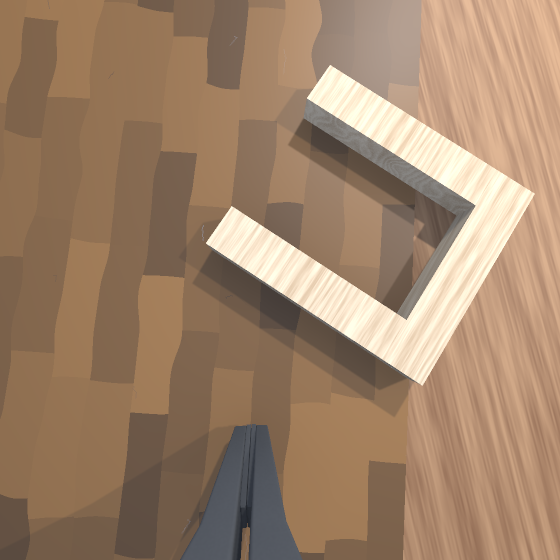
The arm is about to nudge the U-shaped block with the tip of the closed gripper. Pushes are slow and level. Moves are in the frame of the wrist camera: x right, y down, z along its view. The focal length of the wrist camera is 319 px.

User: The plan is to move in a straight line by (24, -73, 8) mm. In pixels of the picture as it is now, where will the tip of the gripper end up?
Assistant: (308, 254)

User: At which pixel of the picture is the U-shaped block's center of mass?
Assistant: (386, 234)

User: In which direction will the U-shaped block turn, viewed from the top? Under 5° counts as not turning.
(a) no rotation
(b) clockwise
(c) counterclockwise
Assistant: b
